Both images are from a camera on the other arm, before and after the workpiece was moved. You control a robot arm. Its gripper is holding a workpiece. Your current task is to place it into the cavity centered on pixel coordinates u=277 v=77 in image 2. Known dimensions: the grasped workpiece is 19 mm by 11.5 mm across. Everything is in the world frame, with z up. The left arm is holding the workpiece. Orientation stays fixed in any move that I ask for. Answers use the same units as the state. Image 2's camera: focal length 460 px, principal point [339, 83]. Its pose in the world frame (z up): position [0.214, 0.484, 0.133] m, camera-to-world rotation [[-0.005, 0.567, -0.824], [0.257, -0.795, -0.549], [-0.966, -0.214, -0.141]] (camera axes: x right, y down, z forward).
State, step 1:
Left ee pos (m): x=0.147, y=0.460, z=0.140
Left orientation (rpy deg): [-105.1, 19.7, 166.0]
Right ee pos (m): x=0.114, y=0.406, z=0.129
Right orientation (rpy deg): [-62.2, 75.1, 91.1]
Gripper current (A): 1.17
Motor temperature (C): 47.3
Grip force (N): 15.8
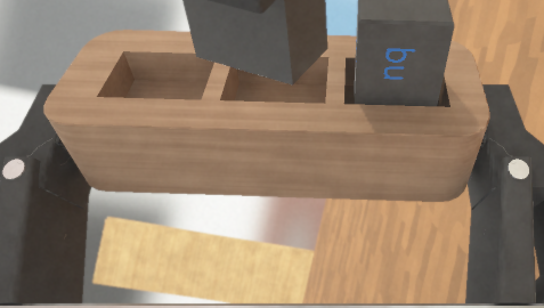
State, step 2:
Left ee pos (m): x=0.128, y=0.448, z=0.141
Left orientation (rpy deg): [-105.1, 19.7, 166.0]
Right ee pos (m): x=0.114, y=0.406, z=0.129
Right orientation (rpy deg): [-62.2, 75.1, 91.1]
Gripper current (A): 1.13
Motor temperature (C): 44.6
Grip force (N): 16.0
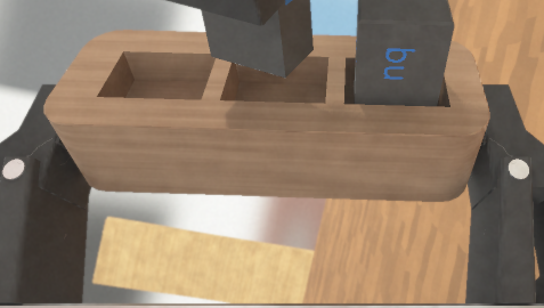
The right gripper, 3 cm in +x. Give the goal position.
x=0.144, y=0.406, z=0.129
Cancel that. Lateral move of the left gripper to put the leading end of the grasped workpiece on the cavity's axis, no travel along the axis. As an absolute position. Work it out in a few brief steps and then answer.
Now at x=0.128, y=0.448, z=0.141
Move by x=-0.003, y=0.001, z=-0.002
x: 0.128 - 0.003 = 0.125
y: 0.448 + 0.001 = 0.449
z: 0.141 - 0.002 = 0.139
=> x=0.125, y=0.449, z=0.139
